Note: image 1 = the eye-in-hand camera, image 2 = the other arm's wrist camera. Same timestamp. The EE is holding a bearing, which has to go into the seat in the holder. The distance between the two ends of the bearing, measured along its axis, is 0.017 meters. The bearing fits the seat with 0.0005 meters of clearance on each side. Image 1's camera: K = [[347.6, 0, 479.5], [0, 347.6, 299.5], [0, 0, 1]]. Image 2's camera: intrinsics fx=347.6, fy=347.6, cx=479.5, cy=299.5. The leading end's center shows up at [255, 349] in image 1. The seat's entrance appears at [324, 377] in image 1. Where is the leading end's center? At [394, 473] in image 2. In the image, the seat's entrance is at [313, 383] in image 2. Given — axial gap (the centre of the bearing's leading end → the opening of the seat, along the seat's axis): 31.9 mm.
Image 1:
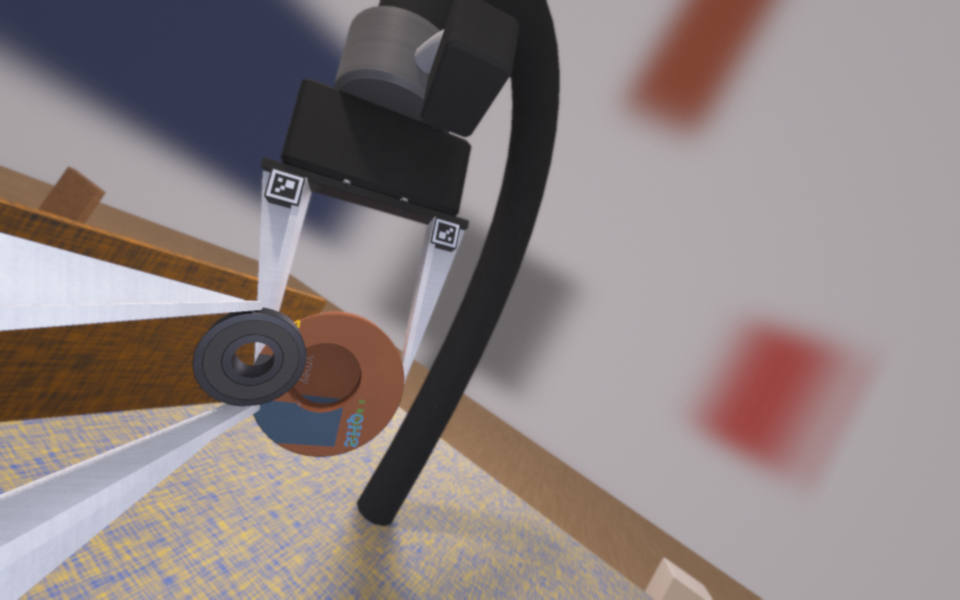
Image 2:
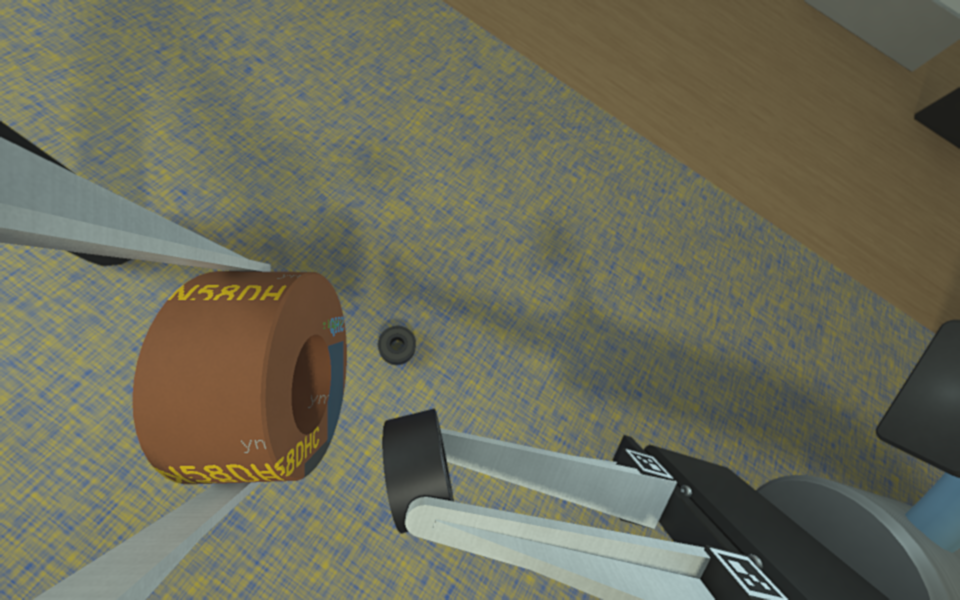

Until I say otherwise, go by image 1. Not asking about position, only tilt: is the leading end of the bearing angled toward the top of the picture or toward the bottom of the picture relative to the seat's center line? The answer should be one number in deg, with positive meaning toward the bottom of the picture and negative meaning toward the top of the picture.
-6
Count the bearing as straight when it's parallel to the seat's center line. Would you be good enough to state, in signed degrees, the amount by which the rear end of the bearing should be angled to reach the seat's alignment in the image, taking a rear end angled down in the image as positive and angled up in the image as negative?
-6°
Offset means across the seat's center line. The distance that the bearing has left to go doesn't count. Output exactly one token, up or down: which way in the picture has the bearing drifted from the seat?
up
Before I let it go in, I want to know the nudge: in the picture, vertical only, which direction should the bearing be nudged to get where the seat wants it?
Down
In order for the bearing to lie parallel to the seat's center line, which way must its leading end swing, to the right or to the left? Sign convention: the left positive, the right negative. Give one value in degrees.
-11
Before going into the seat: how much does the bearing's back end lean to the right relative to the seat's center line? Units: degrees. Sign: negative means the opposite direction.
11
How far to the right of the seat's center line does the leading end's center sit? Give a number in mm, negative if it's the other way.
-24
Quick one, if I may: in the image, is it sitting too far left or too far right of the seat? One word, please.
left
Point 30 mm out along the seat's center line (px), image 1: [319, 391]
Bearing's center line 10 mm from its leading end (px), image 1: [254, 355]
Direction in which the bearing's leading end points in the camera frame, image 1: [-0.51, -0.11, 0.85]
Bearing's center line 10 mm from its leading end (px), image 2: [424, 465]
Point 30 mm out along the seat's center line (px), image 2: [396, 381]
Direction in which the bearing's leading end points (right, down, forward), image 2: [-0.97, 0.20, -0.14]
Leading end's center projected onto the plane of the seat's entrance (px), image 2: [295, 476]
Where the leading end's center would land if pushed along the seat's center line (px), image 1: [272, 341]
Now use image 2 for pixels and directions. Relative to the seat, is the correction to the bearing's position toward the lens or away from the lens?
Away from the lens
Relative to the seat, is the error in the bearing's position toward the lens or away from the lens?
Toward the lens
